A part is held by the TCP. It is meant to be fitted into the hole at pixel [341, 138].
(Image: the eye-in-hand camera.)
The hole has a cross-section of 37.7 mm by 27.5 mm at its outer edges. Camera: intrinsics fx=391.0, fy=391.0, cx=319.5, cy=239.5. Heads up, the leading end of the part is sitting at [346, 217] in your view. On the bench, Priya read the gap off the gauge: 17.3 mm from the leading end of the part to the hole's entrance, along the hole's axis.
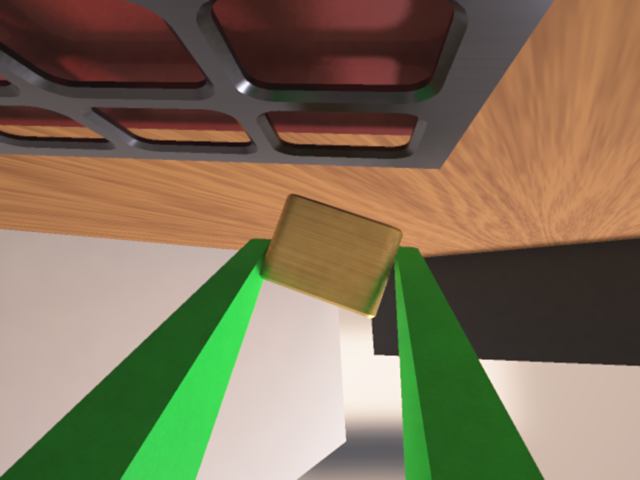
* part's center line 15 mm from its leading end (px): [330, 261]
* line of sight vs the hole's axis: 69°
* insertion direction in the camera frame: [0.07, -0.99, 0.12]
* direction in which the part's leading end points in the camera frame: [0.33, -0.94, 0.07]
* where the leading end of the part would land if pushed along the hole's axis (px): [349, 164]
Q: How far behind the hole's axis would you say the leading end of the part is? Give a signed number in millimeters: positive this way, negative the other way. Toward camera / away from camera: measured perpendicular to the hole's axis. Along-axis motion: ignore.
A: +22.3
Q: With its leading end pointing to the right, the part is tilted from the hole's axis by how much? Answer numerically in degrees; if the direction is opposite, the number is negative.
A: +16
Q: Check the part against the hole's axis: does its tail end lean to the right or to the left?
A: left
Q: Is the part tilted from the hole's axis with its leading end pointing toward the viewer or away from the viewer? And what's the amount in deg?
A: 2° toward
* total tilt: 16°
